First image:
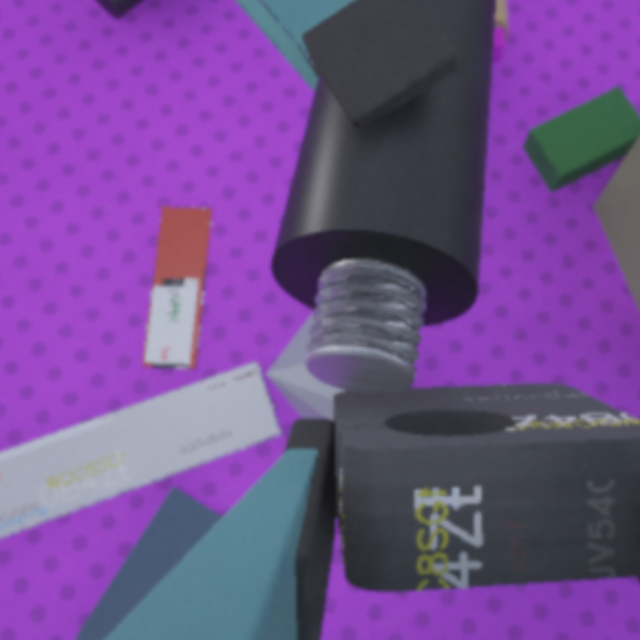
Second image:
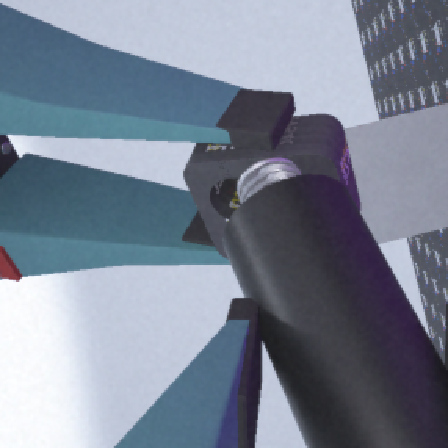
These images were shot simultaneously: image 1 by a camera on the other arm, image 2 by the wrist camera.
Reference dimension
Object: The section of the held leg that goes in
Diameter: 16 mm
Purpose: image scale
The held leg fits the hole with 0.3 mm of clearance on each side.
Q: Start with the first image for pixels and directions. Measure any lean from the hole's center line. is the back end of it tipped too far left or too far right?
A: right

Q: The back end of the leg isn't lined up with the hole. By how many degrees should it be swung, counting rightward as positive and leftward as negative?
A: -8.1°

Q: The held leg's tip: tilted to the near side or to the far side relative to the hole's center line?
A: near side

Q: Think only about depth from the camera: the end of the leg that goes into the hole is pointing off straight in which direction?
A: Toward the camera

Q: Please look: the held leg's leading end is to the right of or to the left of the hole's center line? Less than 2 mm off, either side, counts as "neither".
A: left

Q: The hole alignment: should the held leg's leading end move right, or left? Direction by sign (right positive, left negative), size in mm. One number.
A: 11.8

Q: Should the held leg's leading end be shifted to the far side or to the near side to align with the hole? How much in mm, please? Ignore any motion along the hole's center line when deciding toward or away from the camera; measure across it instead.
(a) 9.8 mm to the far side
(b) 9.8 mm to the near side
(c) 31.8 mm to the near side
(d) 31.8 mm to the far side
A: b

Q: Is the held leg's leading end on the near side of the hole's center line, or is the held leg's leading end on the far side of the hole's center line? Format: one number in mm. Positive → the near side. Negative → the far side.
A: -9.8
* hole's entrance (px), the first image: (449, 421)
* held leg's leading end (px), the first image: (359, 375)
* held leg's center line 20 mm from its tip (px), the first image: (379, 249)
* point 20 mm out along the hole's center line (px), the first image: (447, 263)
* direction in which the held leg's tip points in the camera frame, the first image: [-0.13, 0.87, -0.47]
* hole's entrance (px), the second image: (240, 202)
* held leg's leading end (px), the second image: (267, 180)
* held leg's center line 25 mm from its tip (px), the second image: (306, 261)
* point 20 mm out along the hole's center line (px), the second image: (221, 260)
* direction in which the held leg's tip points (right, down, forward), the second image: [-0.34, -0.69, 0.64]
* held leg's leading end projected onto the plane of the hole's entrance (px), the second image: (271, 167)
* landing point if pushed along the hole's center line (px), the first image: (360, 408)

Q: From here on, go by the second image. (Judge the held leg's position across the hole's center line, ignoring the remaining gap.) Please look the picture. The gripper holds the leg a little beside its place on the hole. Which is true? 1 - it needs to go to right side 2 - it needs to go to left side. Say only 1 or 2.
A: 2
